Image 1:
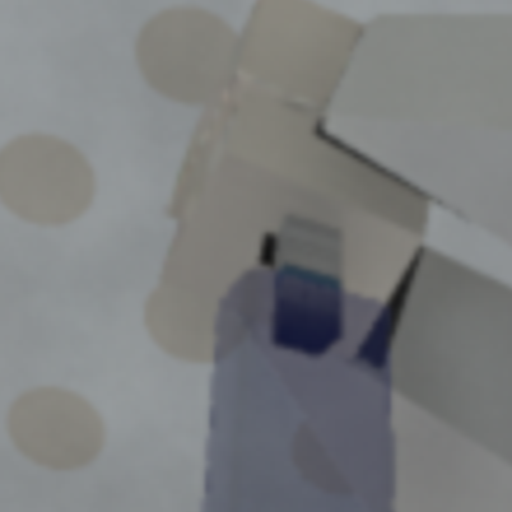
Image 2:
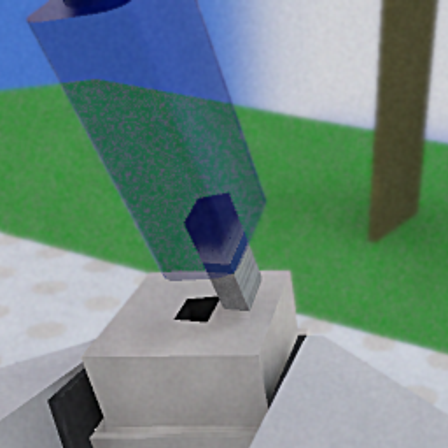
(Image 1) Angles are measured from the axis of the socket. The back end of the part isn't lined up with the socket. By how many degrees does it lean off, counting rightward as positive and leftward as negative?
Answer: +11°
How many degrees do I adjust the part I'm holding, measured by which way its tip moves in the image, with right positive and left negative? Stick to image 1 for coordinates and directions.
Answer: 11°
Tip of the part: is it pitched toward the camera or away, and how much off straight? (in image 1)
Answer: Toward, 10°
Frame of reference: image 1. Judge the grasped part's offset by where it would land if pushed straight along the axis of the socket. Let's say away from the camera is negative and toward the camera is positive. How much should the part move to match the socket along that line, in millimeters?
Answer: -5.3 mm
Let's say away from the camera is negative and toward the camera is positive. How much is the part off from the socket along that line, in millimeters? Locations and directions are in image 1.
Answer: +5.3 mm
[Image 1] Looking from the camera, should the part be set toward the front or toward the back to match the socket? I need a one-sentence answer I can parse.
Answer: It should be set toward the back.
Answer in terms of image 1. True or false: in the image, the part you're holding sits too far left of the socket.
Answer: False
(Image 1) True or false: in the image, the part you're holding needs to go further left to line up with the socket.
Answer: True
